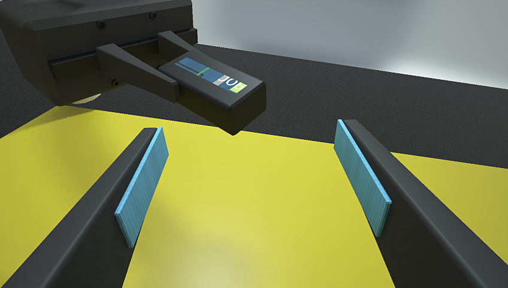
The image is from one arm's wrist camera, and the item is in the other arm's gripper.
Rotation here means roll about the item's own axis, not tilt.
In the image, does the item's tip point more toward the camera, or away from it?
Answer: toward
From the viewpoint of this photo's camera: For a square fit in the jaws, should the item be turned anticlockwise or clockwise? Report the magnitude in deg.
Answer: 11 degrees clockwise
